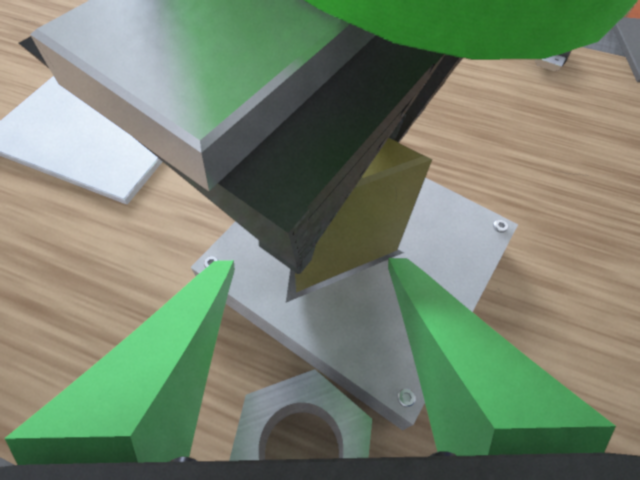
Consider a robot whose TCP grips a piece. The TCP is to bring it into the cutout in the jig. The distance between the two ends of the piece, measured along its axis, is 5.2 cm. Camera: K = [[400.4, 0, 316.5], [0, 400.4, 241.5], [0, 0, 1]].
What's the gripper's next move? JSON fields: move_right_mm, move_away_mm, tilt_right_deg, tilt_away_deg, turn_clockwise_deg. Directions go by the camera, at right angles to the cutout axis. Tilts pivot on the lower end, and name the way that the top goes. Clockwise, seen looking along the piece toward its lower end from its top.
{"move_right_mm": -1.3, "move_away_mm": 0.7, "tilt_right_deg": 0, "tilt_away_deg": 0, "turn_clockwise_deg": 0}
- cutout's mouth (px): (330, 246)
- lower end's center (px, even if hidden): (333, 246)
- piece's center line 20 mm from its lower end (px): (337, 216)
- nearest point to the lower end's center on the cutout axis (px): (330, 244)
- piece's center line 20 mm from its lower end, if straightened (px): (337, 216)
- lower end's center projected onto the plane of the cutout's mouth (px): (333, 248)
